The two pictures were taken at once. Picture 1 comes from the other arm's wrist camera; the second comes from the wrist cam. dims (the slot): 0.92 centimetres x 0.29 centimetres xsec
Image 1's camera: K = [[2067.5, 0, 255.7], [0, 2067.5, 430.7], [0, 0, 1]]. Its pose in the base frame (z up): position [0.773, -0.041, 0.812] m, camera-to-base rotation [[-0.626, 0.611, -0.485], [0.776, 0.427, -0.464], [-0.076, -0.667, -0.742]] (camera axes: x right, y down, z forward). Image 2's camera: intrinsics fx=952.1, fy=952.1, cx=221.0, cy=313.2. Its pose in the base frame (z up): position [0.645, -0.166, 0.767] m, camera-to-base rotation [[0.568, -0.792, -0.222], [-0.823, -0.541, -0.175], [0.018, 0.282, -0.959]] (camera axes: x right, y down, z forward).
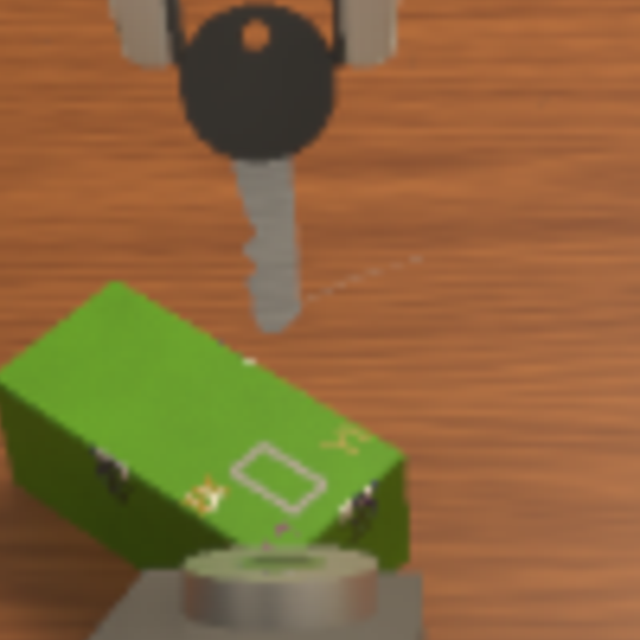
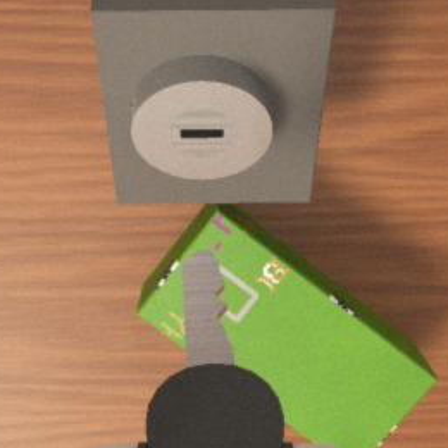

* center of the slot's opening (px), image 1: [280, 562]
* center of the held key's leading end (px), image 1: [273, 332]
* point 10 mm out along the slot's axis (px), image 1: [279, 498]
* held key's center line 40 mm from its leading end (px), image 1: [257, 61]
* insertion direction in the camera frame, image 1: [0.01, 0.99, 0.12]
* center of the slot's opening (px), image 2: [202, 133]
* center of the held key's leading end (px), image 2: [203, 253]
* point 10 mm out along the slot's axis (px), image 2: [202, 169]
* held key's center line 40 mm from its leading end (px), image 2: [216, 444]
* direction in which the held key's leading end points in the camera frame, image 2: [-0.06, -0.82, 0.56]
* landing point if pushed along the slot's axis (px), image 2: [202, 112]
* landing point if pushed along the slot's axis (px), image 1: [276, 570]
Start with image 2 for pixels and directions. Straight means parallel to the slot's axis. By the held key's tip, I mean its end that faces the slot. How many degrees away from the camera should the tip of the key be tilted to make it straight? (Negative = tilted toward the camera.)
-2°
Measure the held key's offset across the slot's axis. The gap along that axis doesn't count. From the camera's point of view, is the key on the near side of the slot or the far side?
The near side.
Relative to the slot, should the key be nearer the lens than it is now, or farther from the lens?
Farther
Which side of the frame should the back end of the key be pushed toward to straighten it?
Left
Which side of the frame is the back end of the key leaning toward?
Right
